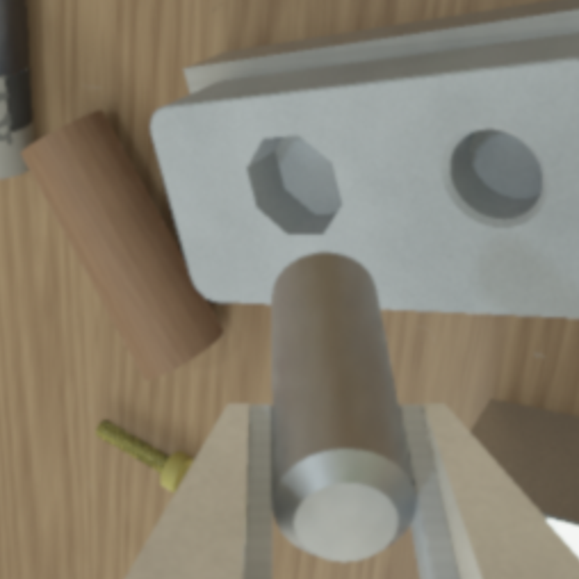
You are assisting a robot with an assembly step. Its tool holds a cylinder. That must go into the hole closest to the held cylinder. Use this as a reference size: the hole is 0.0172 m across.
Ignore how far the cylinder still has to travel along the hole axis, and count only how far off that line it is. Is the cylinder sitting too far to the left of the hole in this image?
Yes
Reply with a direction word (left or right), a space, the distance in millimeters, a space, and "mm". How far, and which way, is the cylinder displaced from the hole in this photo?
left 3.5 mm
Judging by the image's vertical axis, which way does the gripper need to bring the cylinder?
Down
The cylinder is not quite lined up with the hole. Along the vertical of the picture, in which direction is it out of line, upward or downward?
Upward
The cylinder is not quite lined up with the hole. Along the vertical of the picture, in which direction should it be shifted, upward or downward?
Downward
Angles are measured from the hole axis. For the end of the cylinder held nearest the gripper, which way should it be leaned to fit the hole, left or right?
left
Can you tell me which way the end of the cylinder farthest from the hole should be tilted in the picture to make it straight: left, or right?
Left
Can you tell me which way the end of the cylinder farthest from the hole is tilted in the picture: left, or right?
Right
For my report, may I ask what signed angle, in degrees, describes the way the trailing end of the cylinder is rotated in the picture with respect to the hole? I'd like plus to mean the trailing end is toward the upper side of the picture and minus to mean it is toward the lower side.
-2°
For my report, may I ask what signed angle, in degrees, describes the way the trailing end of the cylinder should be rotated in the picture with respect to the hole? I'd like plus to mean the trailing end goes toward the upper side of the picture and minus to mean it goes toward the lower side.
+2°
